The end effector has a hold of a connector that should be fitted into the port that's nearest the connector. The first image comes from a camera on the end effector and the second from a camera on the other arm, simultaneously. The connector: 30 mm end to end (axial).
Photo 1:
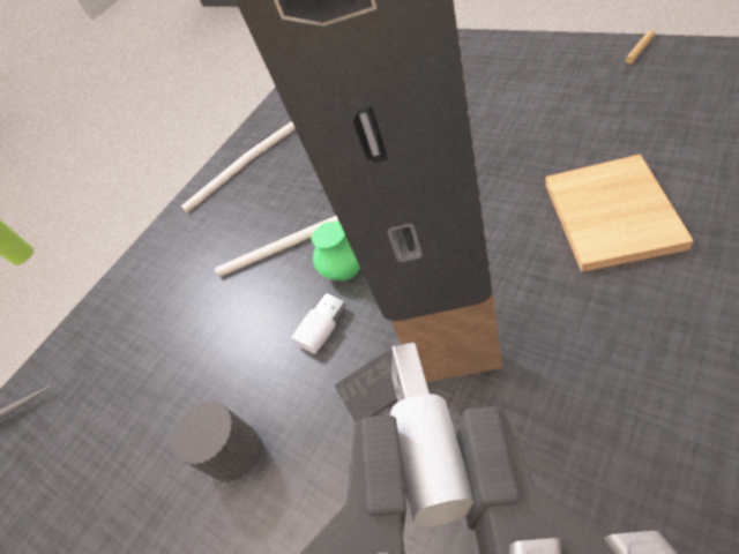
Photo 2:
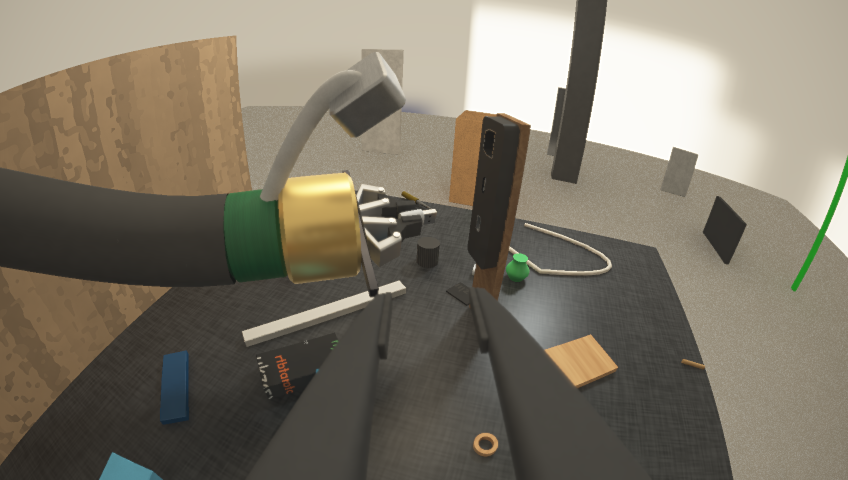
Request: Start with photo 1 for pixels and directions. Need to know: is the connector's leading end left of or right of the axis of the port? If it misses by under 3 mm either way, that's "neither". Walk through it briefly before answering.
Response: Tip at [402, 359], port at [405, 243]
Gap along the axis ≈ 39.6 mm
Pushed straight in, it lands at [384, 221]
Its miss has a component of 17.6 px left
Scale that way ≈ 3.82 px/mm
Offset = 17.6 / 3.82 = 4.6 mm
Answer: Left
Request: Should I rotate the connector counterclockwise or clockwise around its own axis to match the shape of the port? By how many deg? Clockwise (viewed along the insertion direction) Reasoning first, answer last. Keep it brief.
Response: Across its tip, its midline runs from [391, 360] to [413, 357]
Matched to the port, that would run from [392, 362] to [413, 355]
So it's rolled about 14° clockwise
Answer: Counterclockwise, 14°
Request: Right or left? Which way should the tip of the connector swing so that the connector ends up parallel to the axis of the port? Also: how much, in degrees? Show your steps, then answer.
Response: Tip at [402, 359]
30 mm back along its center line: [442, 511]
If it were straight, that would be at [423, 514]
The difference has a component of 19.1 px right
At about 5.89 px/mm, that's 19.1 / 5.89 = 3.2 mm
Its rear end leans asin(3.2 / 30) = 6° that way, so its tip points left
Answer: Right, 6°
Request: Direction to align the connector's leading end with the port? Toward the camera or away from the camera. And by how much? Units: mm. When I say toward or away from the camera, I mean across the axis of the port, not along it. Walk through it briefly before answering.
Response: Photo 1: tip at [402, 359], port at [405, 243]
Photo 2: tip at [434, 215], port at [478, 223]
Let g be the gap along the axis, d the offset away from photo 1's camera, and s the offset to the right in photo 1
s ≈ -4.6 mm
In photo 1 it looks 23.4 mm out along the axis: 0.75 g + 0.66 d + 0.01 s = 23.4
In photo 2 it looks -10.5 mm across the axis (down is positive): 0.78 d + 0.62 s = -10.5
Solving: g = 39.9 mm, d = -9.8 mm
Answer: Away, 9.8 mm
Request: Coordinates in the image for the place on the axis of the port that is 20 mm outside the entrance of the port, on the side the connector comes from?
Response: [415, 304]
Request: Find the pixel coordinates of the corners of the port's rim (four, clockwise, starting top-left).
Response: [390, 230], [409, 226], [419, 255], [400, 260]
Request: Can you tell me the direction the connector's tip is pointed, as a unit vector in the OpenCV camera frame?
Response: [-0.18, -0.76, 0.62]
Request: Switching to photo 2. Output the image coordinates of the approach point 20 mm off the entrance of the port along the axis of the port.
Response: [457, 226]
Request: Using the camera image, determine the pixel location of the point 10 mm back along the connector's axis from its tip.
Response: [423, 217]
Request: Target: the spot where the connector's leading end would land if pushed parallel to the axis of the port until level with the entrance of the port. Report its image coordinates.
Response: [478, 211]
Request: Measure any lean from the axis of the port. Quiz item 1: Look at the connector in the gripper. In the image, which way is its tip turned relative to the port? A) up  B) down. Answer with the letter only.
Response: A
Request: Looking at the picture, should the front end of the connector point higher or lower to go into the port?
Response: lower
